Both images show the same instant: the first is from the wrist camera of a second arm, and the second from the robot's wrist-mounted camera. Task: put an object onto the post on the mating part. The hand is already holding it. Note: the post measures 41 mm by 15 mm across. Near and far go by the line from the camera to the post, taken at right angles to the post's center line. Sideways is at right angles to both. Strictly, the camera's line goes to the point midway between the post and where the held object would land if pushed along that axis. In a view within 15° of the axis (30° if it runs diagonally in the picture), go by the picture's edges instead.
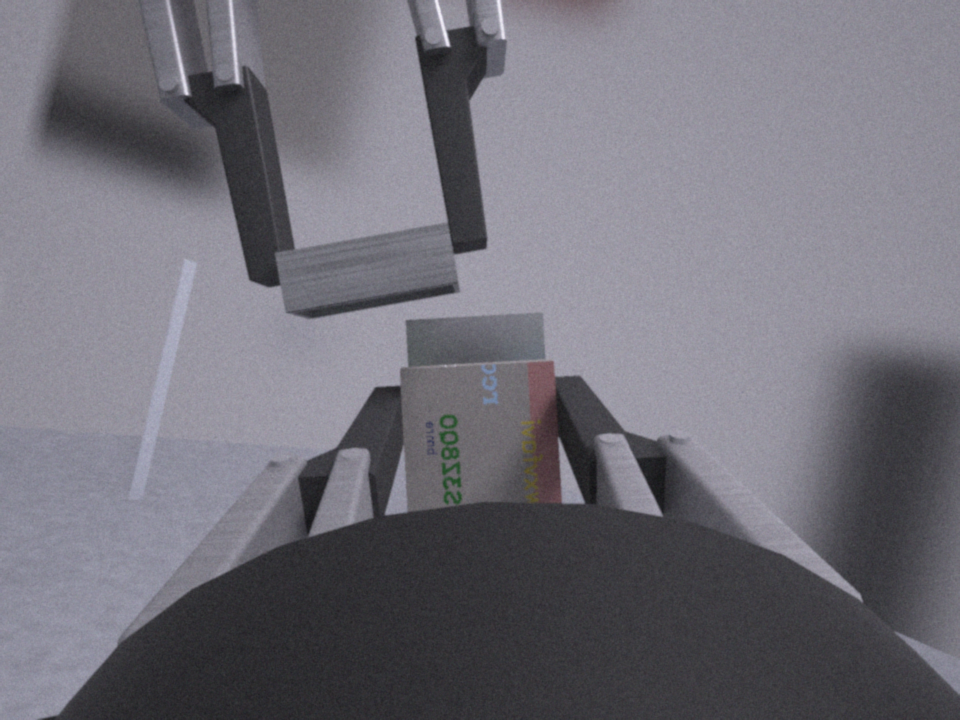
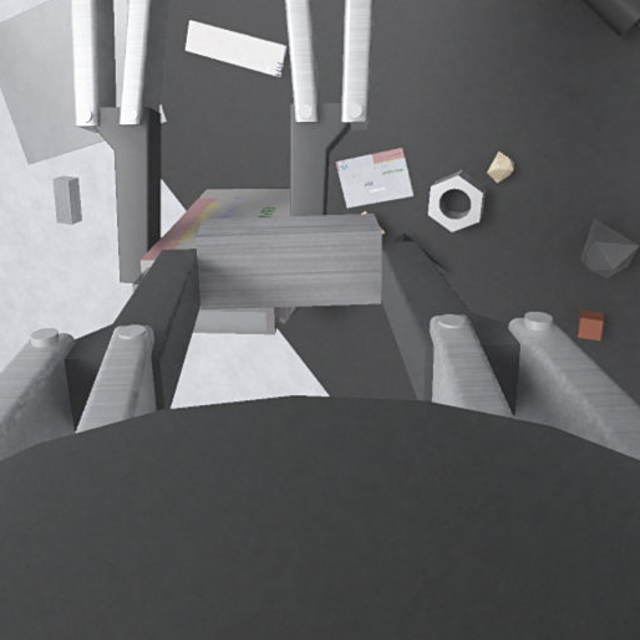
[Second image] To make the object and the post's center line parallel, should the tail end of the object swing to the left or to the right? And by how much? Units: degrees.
left, 6.2°

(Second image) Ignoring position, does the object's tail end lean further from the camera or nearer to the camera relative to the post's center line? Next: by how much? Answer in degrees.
nearer, 3.2°

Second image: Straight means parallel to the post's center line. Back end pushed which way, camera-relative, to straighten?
Away from the camera.

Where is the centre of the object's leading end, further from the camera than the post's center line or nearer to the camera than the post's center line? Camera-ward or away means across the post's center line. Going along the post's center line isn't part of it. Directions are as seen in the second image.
nearer

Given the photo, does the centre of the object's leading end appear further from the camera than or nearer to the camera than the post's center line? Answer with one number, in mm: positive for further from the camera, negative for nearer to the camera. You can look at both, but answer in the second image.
-29.1
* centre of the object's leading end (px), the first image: (378, 302)
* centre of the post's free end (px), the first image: (474, 318)
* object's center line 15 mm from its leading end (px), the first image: (369, 248)
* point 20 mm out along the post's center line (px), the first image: (470, 254)
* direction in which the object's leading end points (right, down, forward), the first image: [0.18, 0.98, -0.01]
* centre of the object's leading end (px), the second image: (289, 250)
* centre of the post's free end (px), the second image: (203, 309)
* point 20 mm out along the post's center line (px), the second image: (185, 341)
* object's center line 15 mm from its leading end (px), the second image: (290, 269)
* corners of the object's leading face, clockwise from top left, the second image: (203, 218), (373, 213), (372, 280), (207, 285)
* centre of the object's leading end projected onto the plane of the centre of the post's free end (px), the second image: (291, 245)
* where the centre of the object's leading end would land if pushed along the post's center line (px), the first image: (379, 317)

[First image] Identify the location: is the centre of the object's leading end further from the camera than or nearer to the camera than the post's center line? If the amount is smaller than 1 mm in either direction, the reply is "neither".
nearer

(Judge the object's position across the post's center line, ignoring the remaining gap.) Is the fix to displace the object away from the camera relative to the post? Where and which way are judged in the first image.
Yes
